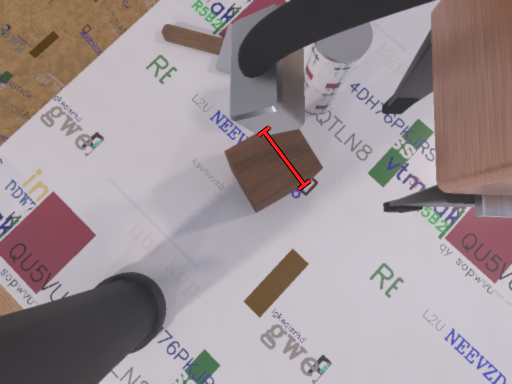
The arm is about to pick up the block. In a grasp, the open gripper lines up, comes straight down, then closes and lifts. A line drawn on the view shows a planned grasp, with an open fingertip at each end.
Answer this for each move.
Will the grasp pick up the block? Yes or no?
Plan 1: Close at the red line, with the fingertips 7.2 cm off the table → Yes
